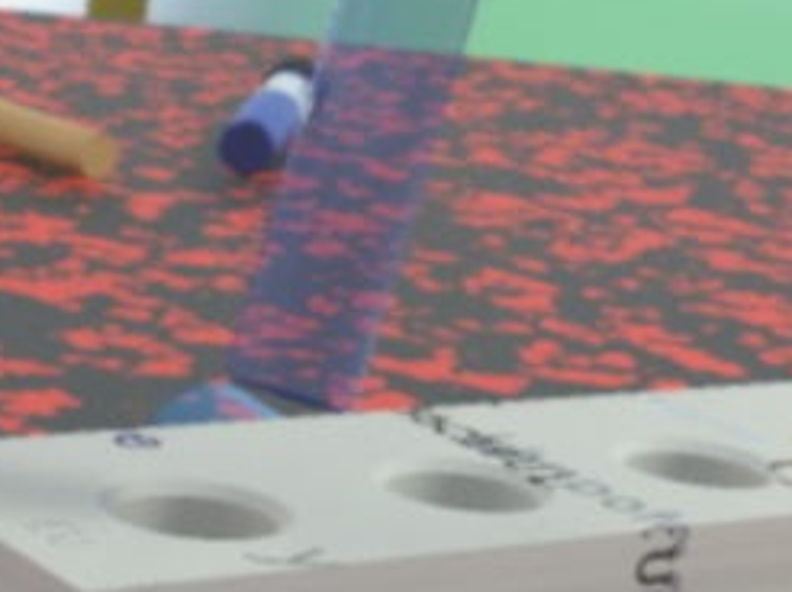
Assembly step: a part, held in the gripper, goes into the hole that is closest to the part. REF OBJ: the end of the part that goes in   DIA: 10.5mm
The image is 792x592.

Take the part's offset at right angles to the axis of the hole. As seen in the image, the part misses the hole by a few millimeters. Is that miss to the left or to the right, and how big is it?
To the right, 5.9 mm
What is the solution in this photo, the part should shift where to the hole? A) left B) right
A
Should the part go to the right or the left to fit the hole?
It should go to the left.
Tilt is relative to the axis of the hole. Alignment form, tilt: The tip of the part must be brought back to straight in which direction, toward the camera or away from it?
The tip must be brought back 10° away from the camera.
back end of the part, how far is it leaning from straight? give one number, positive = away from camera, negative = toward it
+10°
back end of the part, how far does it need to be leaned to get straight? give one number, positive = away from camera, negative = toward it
-10°
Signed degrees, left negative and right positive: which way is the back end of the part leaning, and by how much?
+10°
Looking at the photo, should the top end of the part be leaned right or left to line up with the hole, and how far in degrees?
Left, 10°
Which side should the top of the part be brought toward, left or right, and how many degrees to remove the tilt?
Left, 10°
